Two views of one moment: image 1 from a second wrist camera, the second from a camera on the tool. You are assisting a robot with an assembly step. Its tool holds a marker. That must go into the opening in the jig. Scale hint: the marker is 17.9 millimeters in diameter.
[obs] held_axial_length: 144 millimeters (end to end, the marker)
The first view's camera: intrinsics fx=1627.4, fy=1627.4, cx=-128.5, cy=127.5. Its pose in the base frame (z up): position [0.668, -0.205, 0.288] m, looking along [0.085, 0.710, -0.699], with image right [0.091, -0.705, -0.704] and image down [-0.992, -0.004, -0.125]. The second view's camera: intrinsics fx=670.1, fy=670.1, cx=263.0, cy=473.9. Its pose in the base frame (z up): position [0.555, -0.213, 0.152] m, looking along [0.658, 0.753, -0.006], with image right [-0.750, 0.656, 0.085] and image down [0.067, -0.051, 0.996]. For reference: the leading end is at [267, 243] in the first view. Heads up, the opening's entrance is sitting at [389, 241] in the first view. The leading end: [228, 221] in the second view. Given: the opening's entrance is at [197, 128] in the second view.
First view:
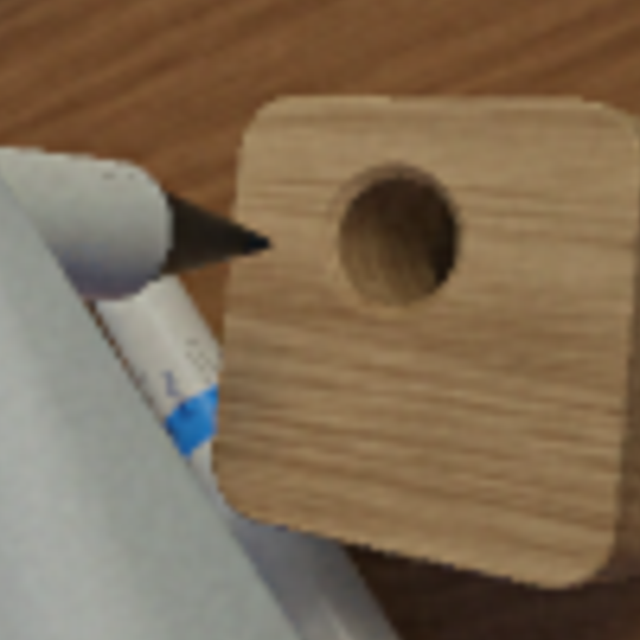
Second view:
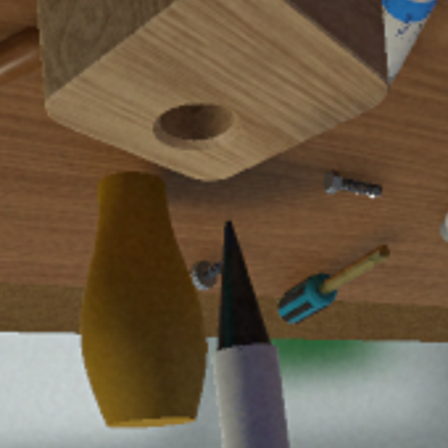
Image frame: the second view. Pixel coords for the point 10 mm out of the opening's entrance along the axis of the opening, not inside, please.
[200, 166]

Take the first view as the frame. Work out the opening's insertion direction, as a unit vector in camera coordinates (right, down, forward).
[0.70, 0.13, 0.70]

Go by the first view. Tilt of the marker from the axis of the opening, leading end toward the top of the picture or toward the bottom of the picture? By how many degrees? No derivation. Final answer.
Up, 2°

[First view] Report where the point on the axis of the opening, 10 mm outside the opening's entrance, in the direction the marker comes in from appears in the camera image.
[357, 235]

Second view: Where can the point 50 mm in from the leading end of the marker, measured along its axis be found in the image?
[251, 405]

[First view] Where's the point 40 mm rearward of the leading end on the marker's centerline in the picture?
[91, 229]

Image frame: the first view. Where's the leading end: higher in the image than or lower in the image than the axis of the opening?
Lower

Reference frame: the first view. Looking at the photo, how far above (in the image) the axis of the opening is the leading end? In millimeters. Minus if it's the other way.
-3

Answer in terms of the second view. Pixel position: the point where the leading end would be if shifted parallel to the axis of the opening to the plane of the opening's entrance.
[220, 132]

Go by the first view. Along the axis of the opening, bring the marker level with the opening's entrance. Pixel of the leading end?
[351, 255]

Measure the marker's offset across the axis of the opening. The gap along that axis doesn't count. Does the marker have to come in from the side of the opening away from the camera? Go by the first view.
Yes

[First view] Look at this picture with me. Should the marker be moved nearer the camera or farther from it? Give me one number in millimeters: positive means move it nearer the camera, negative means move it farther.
+6 mm

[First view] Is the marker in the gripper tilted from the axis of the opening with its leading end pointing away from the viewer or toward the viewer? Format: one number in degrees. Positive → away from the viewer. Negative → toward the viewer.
-1
